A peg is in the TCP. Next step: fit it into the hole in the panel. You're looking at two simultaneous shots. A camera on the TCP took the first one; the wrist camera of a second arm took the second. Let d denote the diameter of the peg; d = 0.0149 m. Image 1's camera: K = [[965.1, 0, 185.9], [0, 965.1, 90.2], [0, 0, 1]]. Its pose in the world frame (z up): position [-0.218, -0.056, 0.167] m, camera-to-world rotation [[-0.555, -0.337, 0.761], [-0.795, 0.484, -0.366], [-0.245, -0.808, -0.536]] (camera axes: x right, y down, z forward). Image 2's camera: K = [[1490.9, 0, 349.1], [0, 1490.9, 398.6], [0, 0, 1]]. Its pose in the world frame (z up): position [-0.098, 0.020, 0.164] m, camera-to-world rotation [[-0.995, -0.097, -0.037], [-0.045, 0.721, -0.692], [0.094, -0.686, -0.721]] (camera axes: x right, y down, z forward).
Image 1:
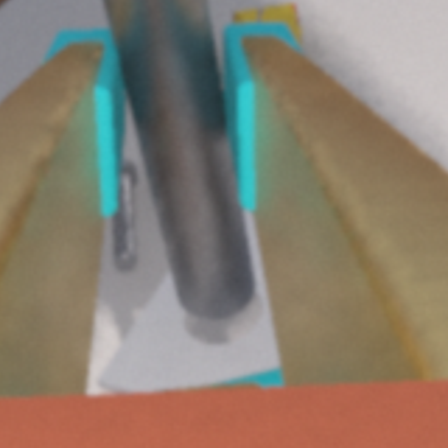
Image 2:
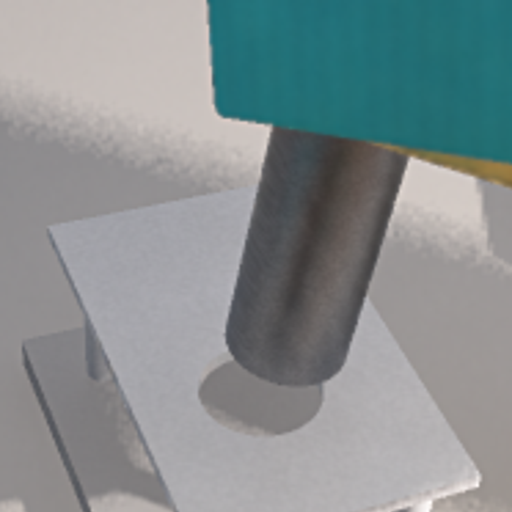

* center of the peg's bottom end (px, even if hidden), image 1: (217, 292)
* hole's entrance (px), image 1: (222, 312)
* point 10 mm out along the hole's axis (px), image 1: (211, 276)
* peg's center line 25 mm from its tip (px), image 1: (197, 198)
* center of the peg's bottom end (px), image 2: (284, 349)
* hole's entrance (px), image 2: (261, 389)
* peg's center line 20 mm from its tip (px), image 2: (318, 223)
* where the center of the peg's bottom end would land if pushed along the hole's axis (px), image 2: (280, 396)
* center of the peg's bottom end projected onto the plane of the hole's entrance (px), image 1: (226, 321)
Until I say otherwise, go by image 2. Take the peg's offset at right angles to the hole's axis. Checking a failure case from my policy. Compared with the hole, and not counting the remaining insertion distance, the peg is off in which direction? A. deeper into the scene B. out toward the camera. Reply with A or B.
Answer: B
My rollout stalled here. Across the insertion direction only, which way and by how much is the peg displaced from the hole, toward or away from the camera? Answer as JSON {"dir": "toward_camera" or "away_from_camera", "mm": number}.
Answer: {"dir": "toward_camera", "mm": 1.0}
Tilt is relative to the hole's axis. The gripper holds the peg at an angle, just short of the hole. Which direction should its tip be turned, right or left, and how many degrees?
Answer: Right, 7 degrees
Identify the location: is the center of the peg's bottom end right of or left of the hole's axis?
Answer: right
